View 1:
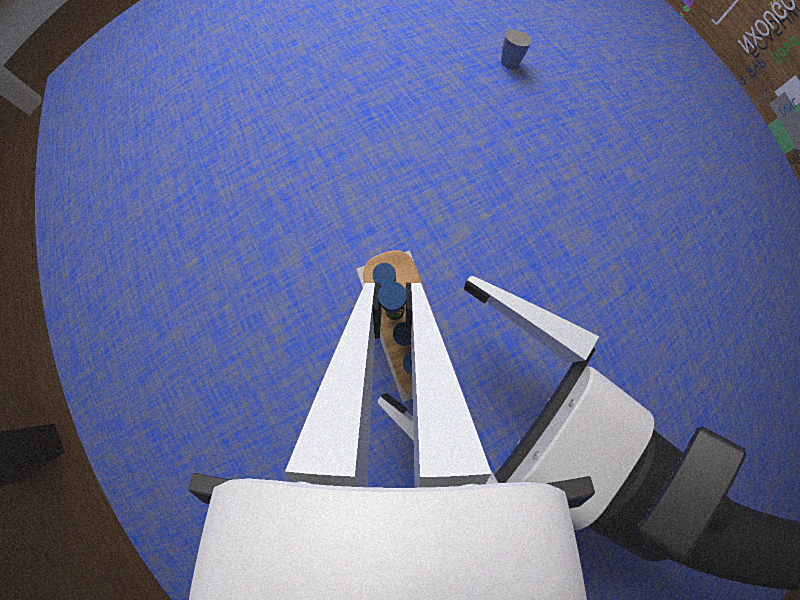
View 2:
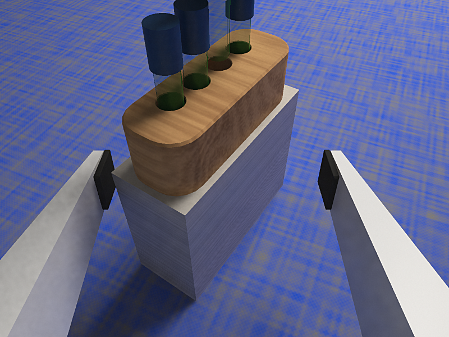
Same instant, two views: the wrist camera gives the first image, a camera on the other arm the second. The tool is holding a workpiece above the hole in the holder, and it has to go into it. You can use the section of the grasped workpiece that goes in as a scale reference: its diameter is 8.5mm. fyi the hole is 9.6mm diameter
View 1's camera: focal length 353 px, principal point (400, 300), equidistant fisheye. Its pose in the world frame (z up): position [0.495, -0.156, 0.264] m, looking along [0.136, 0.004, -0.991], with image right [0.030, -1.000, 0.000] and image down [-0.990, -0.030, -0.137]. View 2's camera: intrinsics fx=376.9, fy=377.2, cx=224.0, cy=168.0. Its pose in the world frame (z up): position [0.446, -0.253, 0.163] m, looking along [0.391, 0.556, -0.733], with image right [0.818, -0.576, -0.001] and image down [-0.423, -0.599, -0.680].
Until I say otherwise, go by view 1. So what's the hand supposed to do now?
It's lined up and straight, so slide it straight in.
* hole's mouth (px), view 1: (395, 310)
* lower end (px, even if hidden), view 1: (394, 309)
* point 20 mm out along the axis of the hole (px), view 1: (394, 305)
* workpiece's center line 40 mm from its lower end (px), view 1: (392, 298)
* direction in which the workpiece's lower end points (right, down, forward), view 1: [0.00, 0.14, 0.99]
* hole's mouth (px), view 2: (218, 63)
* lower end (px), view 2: (217, 55)
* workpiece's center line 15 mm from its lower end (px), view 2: (217, 14)
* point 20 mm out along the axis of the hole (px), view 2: (217, 8)
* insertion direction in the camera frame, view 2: [0.00, 0.68, 0.73]
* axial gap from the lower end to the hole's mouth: 3 mm
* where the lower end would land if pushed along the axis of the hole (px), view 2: (217, 62)
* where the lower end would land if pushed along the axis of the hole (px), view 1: (394, 310)

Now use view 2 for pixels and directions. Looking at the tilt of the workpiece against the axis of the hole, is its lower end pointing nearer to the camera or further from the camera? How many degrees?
0°
